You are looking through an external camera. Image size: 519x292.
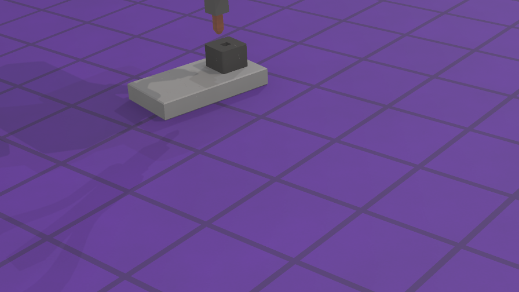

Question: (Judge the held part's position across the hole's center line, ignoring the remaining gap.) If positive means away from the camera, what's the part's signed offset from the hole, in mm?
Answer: -11.6 mm
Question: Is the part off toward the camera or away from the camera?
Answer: toward the camera
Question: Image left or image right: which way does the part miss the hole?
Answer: Image left
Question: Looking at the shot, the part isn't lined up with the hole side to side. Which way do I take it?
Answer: Right
